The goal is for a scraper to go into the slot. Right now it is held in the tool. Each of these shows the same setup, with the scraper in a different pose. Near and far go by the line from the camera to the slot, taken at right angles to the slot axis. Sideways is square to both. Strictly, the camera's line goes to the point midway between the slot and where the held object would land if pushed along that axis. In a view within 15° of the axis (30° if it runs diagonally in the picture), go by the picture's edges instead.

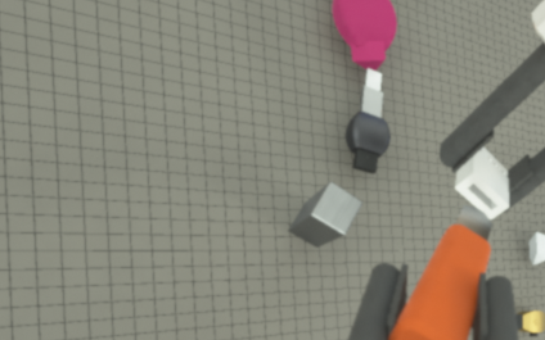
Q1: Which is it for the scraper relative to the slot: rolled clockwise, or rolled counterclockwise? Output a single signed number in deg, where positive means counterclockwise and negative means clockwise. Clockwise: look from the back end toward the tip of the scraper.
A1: 16.2
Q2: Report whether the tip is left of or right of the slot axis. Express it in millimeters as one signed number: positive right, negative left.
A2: -1.4
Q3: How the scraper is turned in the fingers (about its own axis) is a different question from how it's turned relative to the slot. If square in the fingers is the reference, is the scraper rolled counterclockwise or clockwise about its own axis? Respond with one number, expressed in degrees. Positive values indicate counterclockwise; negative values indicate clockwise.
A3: -24.8
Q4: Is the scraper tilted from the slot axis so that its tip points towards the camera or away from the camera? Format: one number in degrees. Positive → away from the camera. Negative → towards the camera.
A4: 17.7
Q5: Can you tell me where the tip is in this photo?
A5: x=479, y=210
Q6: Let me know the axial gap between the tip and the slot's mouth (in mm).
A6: 9.3 mm

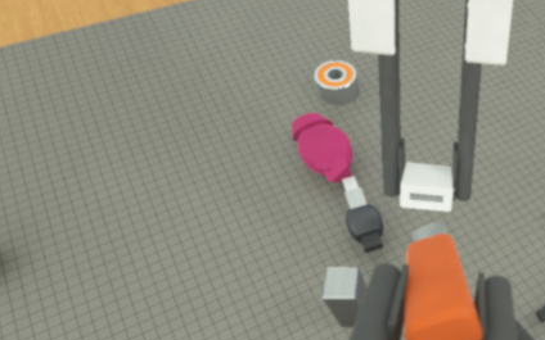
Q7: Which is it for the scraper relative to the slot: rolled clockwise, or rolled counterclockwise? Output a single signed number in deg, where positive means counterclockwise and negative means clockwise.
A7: 21.8
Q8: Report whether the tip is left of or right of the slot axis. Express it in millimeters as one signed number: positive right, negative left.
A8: 2.2
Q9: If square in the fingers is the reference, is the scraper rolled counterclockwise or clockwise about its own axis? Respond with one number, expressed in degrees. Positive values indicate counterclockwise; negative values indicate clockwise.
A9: 23.2
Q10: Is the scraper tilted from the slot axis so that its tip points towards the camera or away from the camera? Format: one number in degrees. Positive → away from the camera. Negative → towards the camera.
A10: 13.2
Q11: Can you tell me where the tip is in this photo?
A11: x=428, y=225
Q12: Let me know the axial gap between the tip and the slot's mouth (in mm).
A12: 22.1 mm

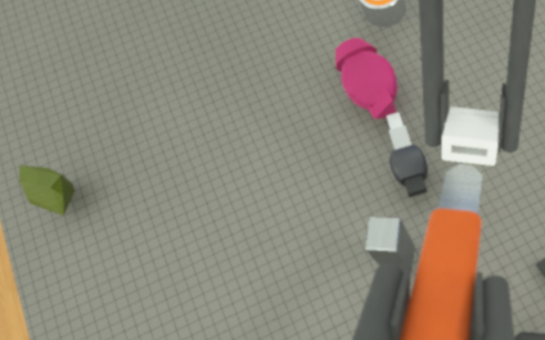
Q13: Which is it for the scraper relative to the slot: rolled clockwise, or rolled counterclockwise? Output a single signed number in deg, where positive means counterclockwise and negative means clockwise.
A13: 2.0
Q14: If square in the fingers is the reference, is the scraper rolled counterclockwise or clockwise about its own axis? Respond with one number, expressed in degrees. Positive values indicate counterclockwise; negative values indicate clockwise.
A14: 4.8
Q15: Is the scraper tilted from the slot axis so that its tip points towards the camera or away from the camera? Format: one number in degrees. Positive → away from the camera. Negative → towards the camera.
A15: -0.2
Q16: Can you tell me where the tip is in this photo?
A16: x=465, y=165
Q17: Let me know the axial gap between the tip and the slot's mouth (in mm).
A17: 20.6 mm

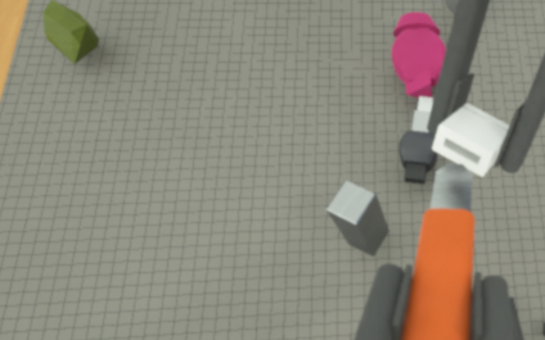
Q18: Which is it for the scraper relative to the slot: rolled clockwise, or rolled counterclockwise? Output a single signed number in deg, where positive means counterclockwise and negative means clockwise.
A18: 17.2
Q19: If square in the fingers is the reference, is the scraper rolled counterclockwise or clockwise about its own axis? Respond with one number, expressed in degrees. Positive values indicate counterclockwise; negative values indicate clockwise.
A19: 5.5
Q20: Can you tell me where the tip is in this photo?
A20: x=455, y=164
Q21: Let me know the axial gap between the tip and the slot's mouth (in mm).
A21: 3.5 mm

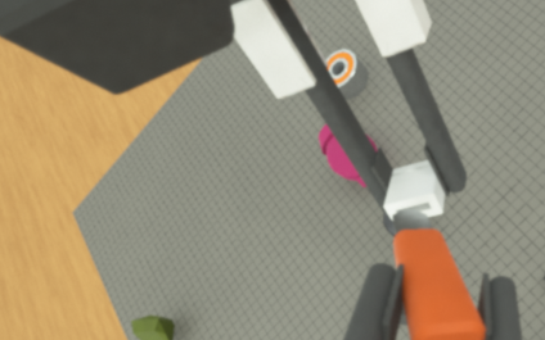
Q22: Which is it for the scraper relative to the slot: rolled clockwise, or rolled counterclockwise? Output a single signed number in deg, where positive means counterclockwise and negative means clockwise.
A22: -23.9
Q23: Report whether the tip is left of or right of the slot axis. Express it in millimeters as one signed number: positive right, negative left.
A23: -2.6
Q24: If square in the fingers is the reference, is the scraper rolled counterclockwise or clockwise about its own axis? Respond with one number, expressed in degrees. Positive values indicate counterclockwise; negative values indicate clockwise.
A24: 3.9
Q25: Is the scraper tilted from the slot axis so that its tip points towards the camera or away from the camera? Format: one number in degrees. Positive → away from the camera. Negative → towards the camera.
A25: 22.5
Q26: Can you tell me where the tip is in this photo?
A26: x=407, y=210
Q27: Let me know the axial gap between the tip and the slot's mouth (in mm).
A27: 7.1 mm

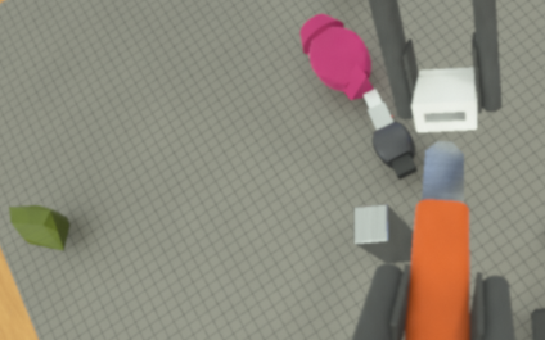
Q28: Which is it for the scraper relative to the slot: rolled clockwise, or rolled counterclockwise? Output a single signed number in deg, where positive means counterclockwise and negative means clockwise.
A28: -10.1
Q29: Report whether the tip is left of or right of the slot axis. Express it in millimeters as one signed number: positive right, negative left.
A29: 1.2
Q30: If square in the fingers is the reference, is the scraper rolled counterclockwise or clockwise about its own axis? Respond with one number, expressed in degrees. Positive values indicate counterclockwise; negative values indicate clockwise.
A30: 0.7
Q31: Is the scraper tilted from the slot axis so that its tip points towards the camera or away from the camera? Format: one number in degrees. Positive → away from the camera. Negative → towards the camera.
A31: -4.8
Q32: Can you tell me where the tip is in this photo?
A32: x=445, y=142
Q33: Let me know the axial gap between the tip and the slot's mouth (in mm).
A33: 9.8 mm

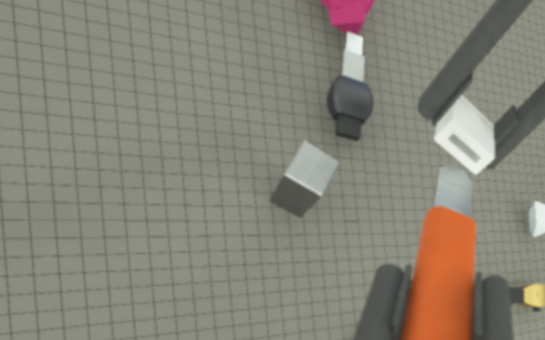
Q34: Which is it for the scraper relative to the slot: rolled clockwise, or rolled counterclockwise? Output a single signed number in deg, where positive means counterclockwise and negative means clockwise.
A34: 17.0
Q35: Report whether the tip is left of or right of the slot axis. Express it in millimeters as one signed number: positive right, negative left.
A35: -3.0
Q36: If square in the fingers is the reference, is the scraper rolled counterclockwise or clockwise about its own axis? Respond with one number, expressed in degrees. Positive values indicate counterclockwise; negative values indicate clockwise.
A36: -19.4
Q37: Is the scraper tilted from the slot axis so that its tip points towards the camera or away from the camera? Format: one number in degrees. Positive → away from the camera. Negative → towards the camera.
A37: 1.4
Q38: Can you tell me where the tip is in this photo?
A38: x=456, y=168
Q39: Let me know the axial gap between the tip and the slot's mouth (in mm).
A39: 11.1 mm
